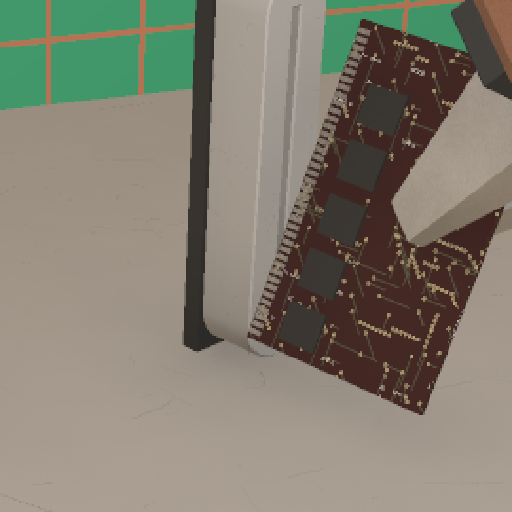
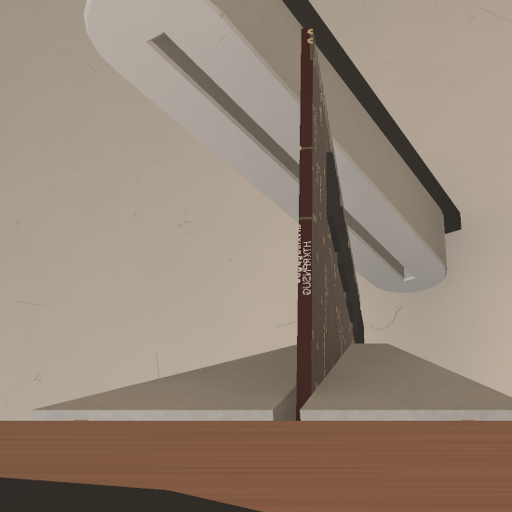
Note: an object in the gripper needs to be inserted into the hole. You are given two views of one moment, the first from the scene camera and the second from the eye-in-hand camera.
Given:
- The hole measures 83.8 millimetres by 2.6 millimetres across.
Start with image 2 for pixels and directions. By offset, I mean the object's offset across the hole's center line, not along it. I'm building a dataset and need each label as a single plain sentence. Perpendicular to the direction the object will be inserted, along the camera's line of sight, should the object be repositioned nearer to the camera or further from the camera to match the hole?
It should be repositioned further from the camera.
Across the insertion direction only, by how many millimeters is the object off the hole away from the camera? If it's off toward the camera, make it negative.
-0.7 mm
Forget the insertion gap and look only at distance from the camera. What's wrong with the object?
Too close to the camera.
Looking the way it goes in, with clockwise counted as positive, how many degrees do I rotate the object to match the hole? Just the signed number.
-26
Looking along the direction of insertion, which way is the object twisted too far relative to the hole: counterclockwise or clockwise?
clockwise
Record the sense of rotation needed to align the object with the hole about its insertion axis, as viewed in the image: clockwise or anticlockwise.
anticlockwise
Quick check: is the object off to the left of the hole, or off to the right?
It's off to the right.
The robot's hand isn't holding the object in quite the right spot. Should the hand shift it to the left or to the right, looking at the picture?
It should shift it to the left.
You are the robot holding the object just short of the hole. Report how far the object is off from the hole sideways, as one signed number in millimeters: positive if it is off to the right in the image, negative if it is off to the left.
+4.1 mm
